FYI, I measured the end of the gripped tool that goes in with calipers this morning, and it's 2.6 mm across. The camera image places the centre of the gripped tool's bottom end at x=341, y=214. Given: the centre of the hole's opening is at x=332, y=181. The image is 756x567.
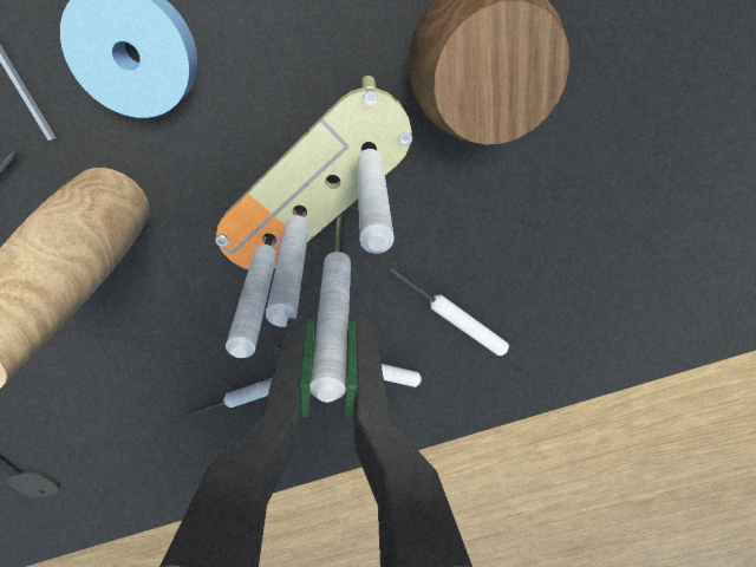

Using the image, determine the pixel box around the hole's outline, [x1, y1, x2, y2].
[325, 174, 340, 189]
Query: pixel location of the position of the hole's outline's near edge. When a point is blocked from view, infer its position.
x=333, y=174
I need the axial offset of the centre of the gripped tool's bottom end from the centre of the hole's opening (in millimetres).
6.6 mm
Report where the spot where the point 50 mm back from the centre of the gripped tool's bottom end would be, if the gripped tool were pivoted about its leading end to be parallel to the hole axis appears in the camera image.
x=338, y=303
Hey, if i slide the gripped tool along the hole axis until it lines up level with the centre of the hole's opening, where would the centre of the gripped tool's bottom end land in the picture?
x=341, y=205
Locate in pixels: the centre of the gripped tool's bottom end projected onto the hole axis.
x=332, y=190
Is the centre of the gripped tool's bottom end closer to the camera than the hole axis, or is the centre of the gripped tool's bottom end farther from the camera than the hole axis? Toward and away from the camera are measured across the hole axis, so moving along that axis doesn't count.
farther
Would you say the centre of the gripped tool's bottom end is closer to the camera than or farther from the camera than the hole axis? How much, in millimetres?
farther, 9.2 mm
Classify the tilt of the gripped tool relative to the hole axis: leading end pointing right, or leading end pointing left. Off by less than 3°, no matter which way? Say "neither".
neither
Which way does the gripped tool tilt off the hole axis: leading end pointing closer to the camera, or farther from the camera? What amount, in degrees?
closer, 2°
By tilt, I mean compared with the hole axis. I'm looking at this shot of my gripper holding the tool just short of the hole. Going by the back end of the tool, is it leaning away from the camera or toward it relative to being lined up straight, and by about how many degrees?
Away from the camera, 2°
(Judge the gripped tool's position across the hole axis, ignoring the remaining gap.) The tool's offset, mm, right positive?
3.5 mm
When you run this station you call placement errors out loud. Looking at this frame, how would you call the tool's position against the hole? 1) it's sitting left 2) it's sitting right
2
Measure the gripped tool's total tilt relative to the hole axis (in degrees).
2°
